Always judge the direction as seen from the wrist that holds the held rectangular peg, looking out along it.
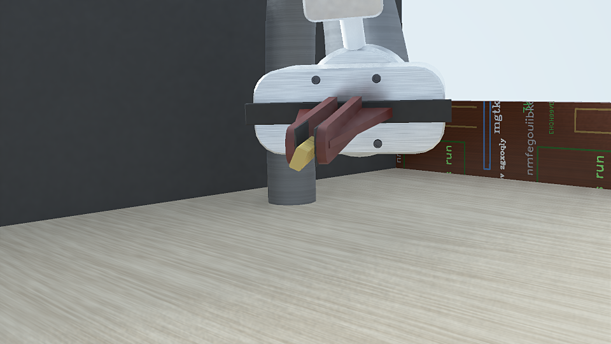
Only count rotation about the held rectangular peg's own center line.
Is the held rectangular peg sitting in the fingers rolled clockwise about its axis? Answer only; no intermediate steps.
no
